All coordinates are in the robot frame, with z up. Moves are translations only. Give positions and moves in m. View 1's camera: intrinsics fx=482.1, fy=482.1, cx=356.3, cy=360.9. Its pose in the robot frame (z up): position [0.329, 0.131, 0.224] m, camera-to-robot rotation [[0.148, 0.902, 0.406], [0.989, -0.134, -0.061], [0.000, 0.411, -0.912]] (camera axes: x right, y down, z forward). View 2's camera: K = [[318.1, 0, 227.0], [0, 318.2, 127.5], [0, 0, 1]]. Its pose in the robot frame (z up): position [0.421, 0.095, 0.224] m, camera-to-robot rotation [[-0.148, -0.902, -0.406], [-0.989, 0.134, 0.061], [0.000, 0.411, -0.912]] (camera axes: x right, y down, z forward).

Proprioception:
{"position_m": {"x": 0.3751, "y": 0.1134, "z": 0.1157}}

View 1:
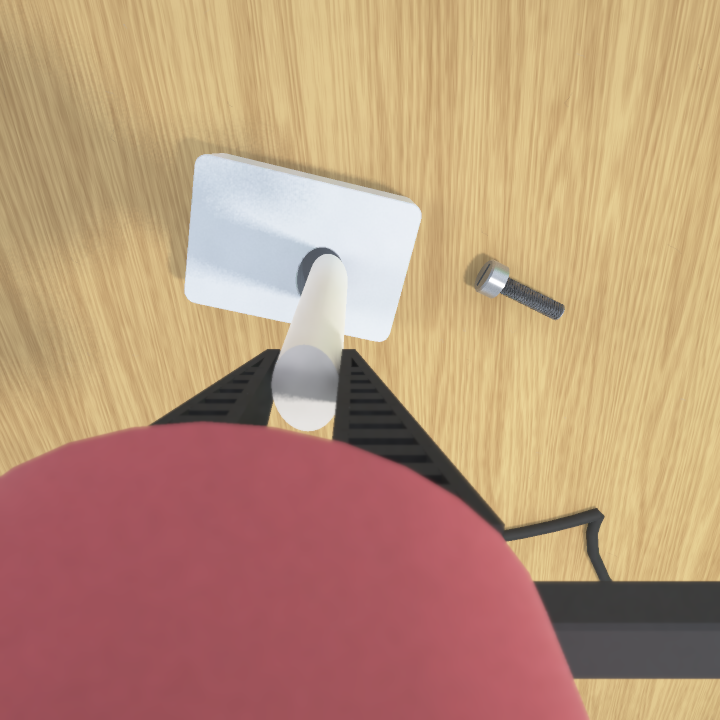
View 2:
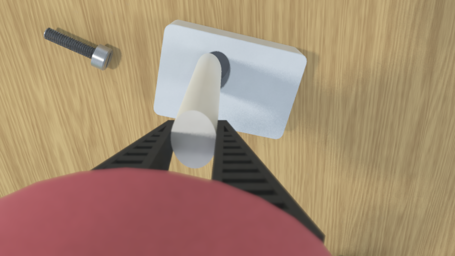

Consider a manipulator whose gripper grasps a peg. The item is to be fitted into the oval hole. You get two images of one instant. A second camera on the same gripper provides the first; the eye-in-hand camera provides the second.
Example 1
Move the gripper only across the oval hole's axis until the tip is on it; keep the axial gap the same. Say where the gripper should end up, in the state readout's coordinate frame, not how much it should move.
{"x": 0.3739, "y": 0.1101, "z": 0.1157}
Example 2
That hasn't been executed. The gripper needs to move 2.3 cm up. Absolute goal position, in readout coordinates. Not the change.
{"x": 0.3751, "y": 0.1134, "z": 0.1387}
